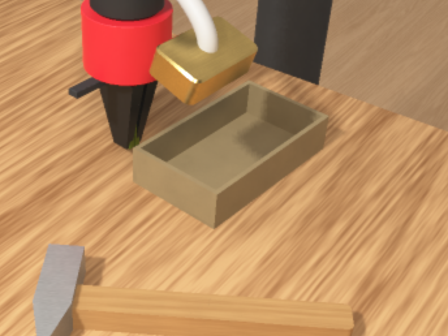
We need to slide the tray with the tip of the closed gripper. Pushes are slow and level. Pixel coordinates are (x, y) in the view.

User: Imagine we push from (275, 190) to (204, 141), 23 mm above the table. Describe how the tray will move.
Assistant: It slides, and turns clockwise by about 25° (seen from above).
